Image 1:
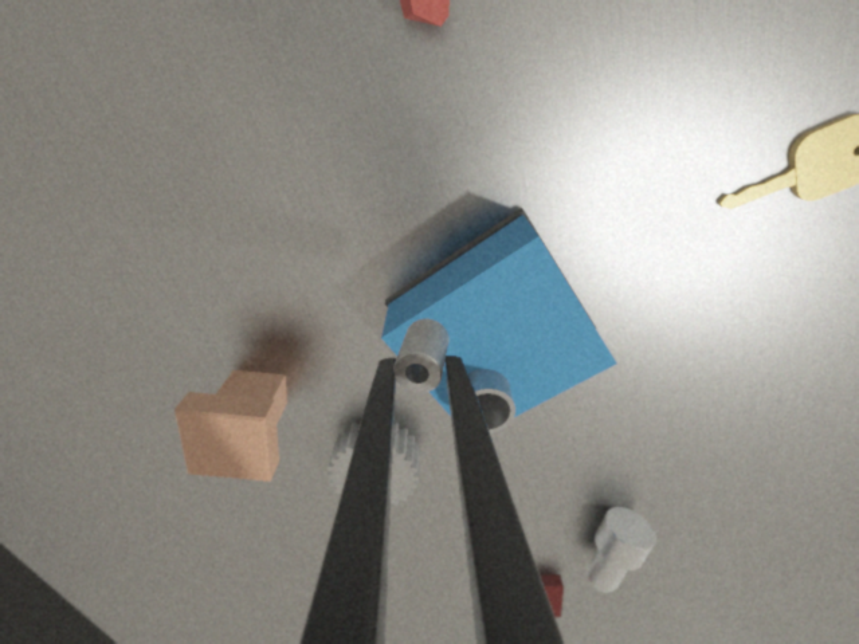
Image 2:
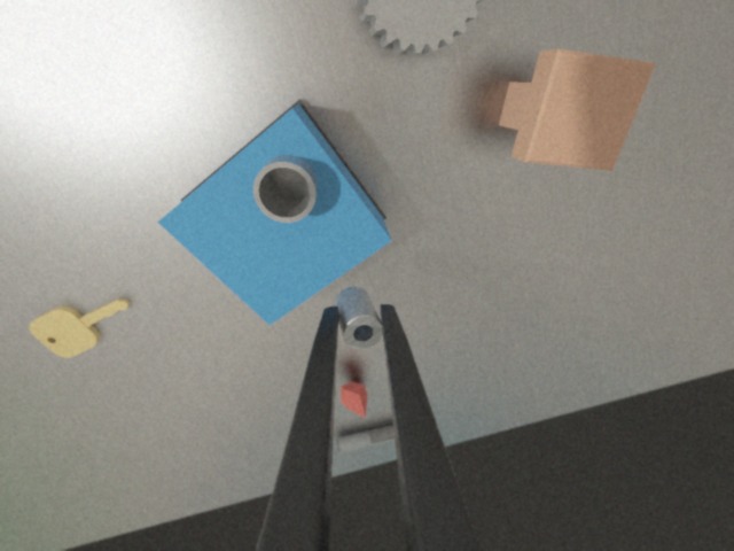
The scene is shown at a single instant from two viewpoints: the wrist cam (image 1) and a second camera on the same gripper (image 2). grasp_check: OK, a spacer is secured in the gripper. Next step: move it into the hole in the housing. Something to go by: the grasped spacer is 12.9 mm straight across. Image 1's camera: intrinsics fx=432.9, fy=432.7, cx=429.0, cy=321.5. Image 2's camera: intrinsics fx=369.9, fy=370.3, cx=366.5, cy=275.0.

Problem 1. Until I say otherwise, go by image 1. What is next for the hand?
Swing the spacer's rear end 7 degrees right, pivoting on its leading end. Shift the spacer 17.2 mm right and 38.8 mm away from the camera. Then guide it straight in.
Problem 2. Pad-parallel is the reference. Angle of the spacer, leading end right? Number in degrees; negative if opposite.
10
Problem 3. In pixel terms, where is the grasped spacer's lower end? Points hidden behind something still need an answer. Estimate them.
(427, 337)
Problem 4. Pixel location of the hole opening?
(486, 412)
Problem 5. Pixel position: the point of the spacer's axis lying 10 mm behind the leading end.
(422, 355)
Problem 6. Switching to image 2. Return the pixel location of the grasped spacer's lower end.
(352, 302)
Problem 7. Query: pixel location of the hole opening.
(284, 193)
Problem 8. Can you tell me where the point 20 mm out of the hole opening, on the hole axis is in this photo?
(277, 212)
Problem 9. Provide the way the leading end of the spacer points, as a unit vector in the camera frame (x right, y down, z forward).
[-0.21, -0.45, 0.87]
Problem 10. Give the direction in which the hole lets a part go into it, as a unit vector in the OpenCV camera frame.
[-0.09, -0.46, 0.88]
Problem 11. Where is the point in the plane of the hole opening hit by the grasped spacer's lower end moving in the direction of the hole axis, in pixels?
(351, 287)
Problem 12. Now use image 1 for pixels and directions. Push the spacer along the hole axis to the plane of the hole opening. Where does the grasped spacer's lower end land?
(427, 321)
